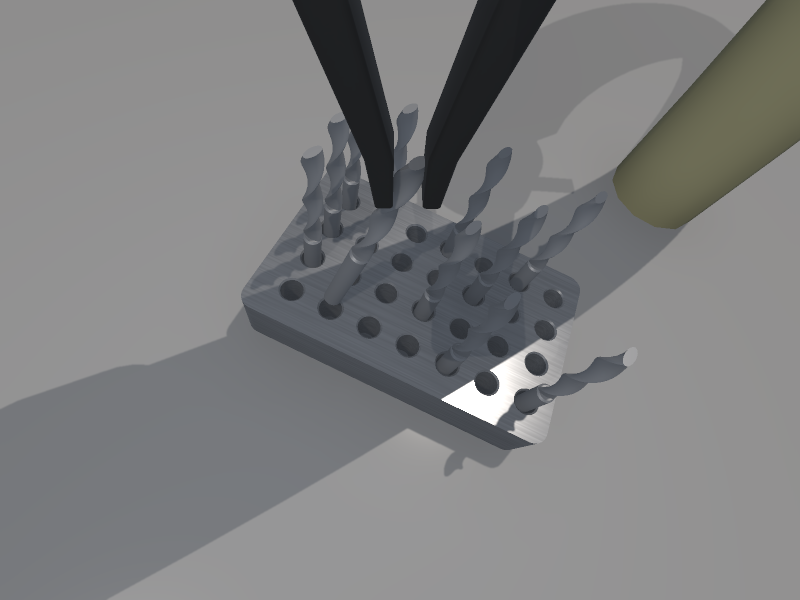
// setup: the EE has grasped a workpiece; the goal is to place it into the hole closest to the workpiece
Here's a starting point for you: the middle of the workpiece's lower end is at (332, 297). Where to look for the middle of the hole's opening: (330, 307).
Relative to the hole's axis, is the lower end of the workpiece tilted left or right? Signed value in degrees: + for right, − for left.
-12
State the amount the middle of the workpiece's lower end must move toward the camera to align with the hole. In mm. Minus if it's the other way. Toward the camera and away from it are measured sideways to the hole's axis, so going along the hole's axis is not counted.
3
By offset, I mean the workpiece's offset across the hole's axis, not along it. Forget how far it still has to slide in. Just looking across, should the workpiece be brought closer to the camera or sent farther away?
closer
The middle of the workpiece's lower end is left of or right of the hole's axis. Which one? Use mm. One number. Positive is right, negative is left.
0
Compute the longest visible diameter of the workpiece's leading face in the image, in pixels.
14
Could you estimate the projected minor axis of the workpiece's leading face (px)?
12
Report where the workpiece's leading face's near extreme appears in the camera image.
(331, 304)
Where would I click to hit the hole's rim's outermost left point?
(318, 306)
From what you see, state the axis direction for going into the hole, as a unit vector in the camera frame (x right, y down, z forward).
[-0.18, 0.42, 0.89]
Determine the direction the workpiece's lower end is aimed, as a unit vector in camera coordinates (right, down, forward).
[-0.39, 0.39, 0.83]
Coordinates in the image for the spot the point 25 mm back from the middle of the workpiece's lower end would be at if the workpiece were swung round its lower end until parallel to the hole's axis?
(335, 267)
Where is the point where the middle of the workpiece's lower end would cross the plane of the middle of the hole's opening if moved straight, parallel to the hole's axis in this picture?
(332, 301)
